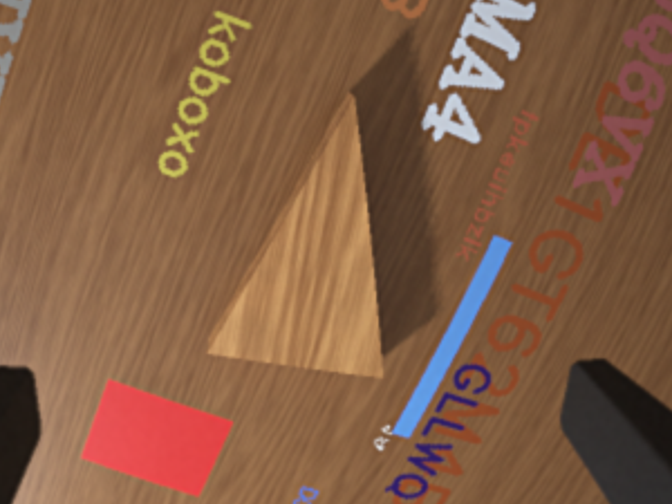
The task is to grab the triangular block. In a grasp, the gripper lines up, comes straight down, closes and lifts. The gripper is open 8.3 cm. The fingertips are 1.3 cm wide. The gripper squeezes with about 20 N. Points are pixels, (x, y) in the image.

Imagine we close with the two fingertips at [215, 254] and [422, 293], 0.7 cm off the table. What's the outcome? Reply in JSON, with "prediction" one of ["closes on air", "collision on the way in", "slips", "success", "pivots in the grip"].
{"prediction": "success"}
